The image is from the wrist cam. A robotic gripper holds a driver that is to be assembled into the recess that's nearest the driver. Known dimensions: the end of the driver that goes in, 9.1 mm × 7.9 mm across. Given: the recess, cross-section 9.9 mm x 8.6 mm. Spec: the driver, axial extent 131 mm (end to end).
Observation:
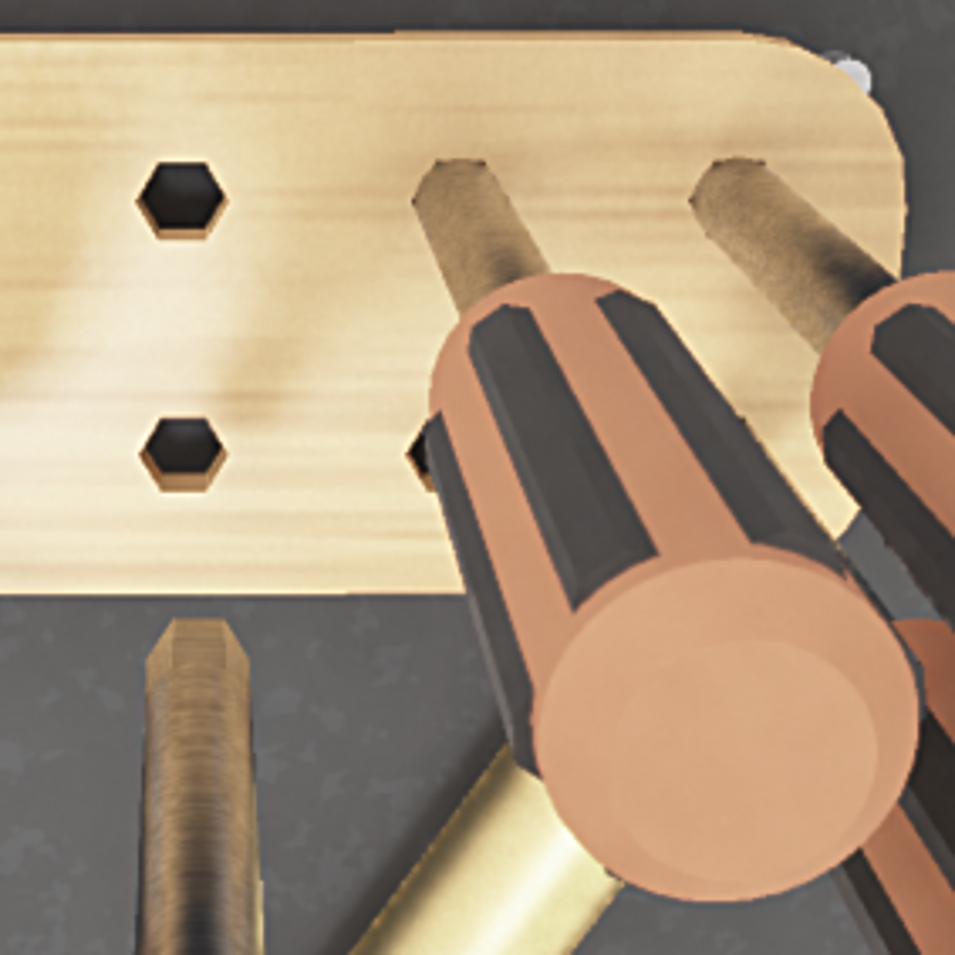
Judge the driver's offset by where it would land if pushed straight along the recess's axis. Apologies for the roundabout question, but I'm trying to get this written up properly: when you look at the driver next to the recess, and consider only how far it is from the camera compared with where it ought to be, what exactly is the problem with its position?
It's too far from the camera

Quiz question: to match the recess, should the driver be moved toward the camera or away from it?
Toward it

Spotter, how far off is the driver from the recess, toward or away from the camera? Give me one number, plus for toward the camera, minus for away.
-3.8 mm

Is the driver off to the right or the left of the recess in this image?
The right

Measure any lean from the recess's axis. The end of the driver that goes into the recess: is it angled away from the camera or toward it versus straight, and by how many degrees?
Toward the camera, 2°

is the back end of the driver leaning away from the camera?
yes
